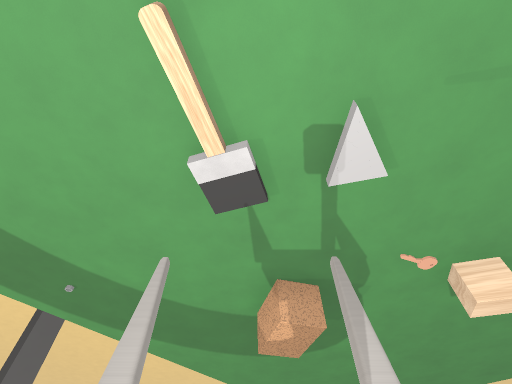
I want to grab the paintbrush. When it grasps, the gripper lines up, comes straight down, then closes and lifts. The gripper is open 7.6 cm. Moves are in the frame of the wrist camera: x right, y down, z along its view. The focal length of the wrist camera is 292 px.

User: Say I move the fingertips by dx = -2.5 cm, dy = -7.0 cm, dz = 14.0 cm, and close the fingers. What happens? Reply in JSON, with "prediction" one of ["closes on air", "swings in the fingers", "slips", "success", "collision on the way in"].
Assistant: {"prediction": "success"}

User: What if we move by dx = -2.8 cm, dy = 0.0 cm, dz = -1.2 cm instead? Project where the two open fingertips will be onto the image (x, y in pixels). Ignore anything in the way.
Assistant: (95, 267) and (273, 266)

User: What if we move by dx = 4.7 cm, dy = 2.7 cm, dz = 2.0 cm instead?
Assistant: (266, 302) and (406, 301)
